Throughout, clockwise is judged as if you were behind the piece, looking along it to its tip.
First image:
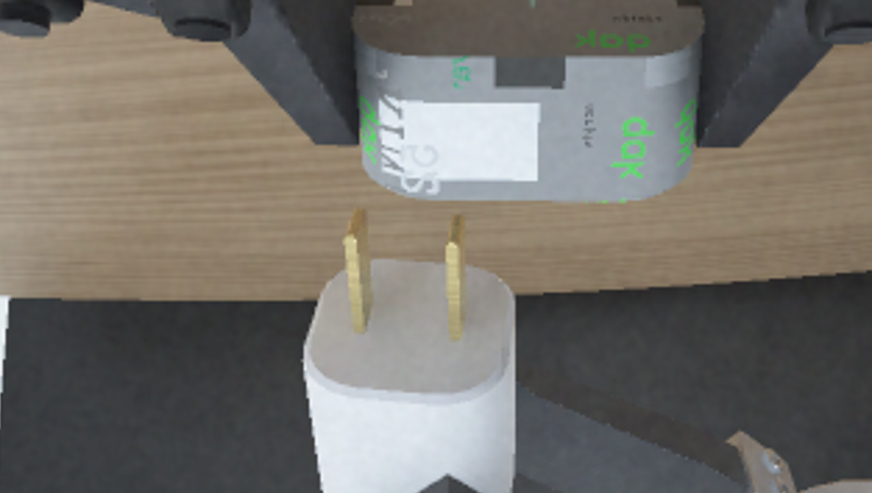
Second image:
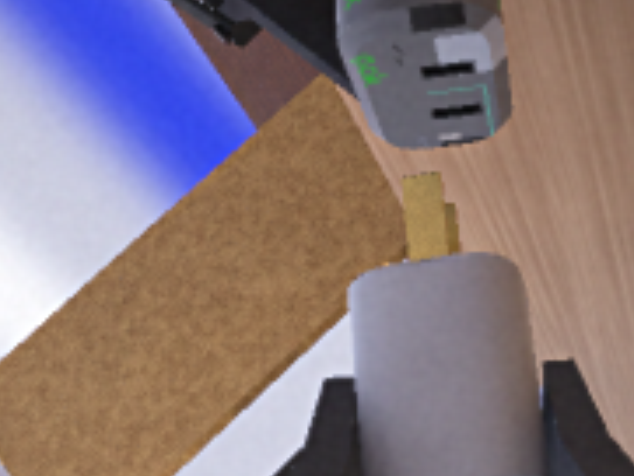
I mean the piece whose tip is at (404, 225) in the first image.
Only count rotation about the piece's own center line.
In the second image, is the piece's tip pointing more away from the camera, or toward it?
Away
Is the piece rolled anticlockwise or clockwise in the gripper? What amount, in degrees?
10° anticlockwise
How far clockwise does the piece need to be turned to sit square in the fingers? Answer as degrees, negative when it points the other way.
10
